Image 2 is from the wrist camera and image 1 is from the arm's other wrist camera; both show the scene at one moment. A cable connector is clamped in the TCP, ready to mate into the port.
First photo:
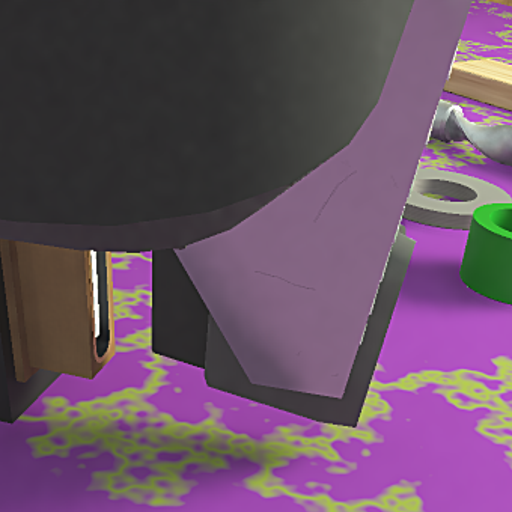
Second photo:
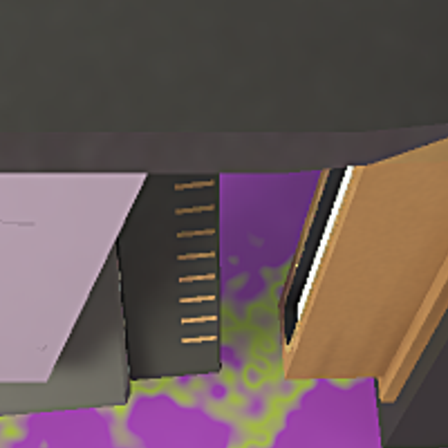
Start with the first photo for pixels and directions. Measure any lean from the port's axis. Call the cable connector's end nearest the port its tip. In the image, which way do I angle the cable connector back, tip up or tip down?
Tip down
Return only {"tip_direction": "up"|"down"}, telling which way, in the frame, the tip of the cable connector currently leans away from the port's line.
{"tip_direction": "up"}
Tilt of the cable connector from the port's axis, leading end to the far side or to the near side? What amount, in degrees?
3.5 deg to the near side
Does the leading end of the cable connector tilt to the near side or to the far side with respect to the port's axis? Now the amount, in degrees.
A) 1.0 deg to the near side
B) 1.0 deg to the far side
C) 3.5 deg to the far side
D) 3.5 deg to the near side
D
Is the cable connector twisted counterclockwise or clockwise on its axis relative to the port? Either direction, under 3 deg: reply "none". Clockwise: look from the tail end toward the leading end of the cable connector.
Counterclockwise
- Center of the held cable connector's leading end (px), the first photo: (157, 271)
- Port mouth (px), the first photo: (98, 259)
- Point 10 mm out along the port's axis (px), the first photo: (161, 271)
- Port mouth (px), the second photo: (314, 245)
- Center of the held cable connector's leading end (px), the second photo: (218, 247)
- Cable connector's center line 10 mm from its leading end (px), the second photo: (116, 258)
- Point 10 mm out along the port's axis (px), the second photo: (212, 247)
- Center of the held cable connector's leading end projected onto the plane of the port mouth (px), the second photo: (314, 244)
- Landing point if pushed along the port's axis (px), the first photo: (98, 259)
